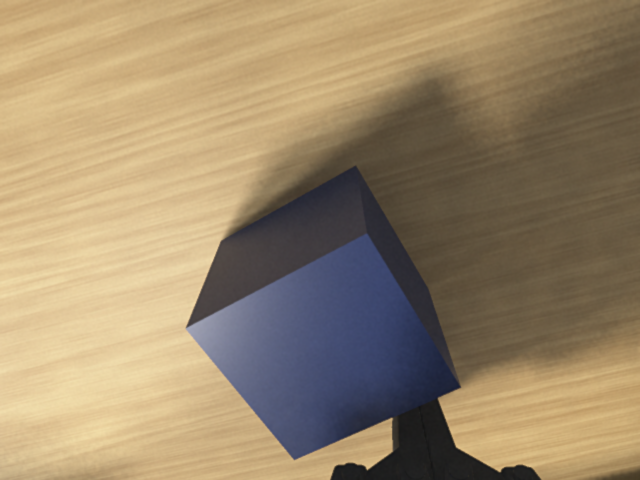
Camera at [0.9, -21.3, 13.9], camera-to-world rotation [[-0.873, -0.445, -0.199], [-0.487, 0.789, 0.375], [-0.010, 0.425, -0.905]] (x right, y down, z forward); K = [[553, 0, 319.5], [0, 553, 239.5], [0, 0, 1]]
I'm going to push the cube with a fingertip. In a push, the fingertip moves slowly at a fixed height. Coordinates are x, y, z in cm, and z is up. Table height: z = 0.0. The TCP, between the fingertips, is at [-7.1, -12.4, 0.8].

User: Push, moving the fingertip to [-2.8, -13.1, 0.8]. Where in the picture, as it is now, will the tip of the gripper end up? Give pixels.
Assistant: [297, 329]

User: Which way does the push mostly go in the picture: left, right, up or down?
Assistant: left

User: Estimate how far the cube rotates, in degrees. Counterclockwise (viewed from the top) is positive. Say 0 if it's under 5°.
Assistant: -31
